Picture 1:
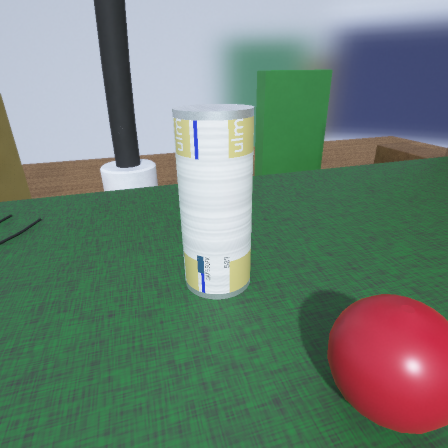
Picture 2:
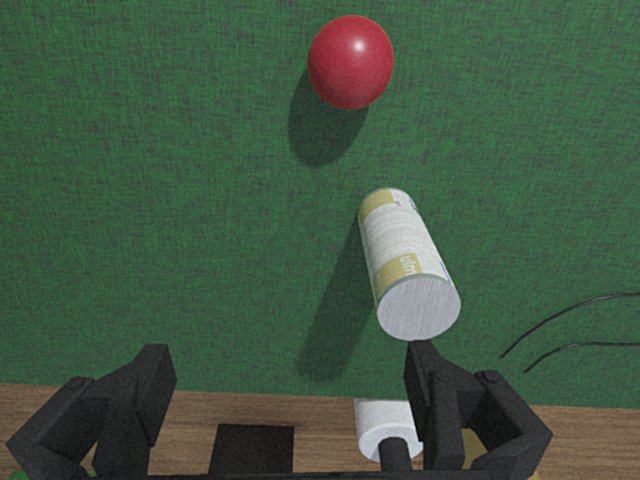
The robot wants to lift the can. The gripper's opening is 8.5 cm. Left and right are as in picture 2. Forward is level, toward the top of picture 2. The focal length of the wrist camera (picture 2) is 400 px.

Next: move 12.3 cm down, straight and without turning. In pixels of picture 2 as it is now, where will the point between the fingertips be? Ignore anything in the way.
[299, 207]

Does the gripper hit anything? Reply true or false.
false

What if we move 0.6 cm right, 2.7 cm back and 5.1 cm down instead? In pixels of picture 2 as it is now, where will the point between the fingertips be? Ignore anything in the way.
[308, 319]

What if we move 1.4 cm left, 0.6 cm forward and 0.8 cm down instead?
[252, 333]

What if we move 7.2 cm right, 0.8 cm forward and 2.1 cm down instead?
[469, 303]

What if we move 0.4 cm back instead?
[289, 367]
